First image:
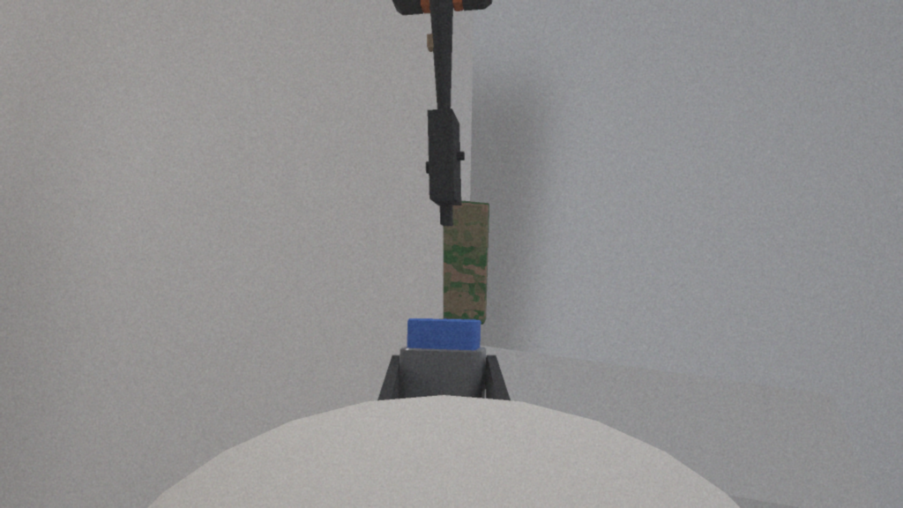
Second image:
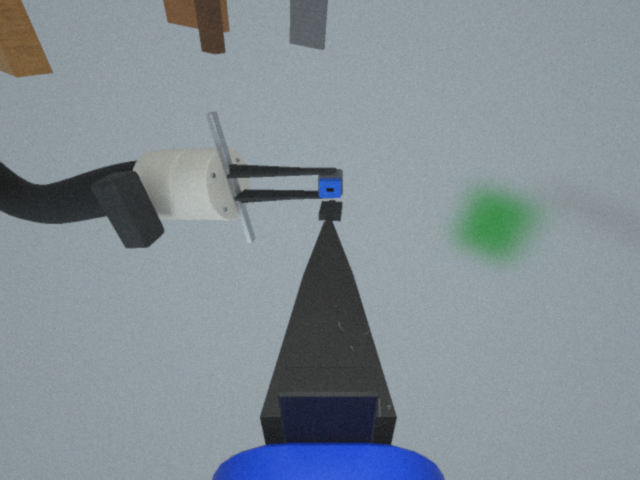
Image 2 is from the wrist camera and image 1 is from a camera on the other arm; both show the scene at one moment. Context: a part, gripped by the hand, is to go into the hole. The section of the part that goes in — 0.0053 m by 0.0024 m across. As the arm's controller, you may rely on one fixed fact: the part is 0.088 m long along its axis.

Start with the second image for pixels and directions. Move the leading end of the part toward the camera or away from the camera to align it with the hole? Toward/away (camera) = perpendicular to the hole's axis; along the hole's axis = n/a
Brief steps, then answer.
The second image: tip at (332,201), hole at (330,190)
The first image: tip at (446,225), hole at (445,319)
Let g be the gap along the axis, d the offset away from the second image's camera, and s the offset to the right in the second image
s ≈ 2.9 mm
In the second image it looks 8.4 mm out along the axis: 0.42 g + 0.91 d - 0.01 s = 8.4
In the first image it looks 22.3 mm out along the axis: 1.0 g = 22.3
Solving: g = 22.3 mm, d = -1.0 mm
So: away
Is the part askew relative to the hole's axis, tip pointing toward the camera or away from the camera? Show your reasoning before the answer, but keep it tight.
If it were straight, the part would be seen about 27° from end-on
It's seen about 25° from end-on
Its tail end leans 27 - 25 = 2° toward the camera, so its tip points away from the camera
So: away
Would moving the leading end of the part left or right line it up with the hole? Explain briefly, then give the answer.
Tip at (332,201), hole at (330,190)
Gap along the axis ≈ 22.3 mm
Pushed straight in, it lands at (333,189)
Its miss has a component of 3.5 px right
Scale that way ≈ 1.21 px/mm
Offset = 3.5 / 1.21 = 2.9 mm
So: left
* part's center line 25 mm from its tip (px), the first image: (444,121)
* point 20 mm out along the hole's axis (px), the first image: (448,233)
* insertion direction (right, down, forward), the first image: [-0.03, 1.00, -0.08]
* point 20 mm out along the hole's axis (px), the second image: (329,201)
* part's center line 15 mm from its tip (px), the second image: (331,210)
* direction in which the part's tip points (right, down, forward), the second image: [0.09, -0.51, 0.86]
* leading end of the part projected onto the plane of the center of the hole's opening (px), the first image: (443,319)
